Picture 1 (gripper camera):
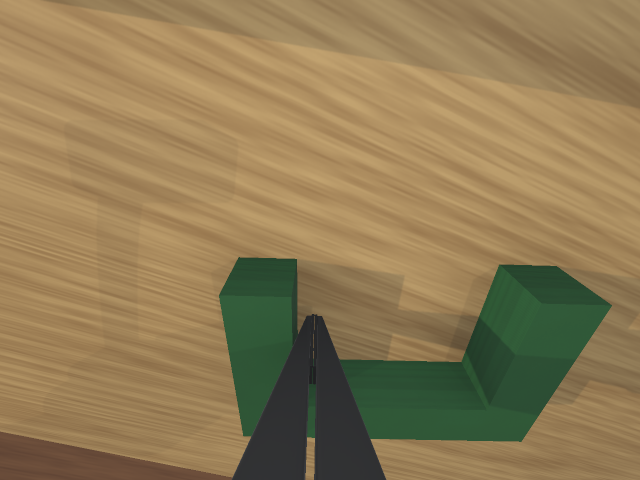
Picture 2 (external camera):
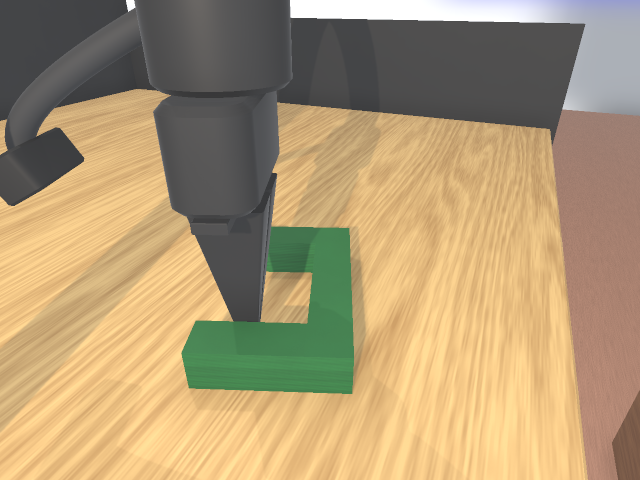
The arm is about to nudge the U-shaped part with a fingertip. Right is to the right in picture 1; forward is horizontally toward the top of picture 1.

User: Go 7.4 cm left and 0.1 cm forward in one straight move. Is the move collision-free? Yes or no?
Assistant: No
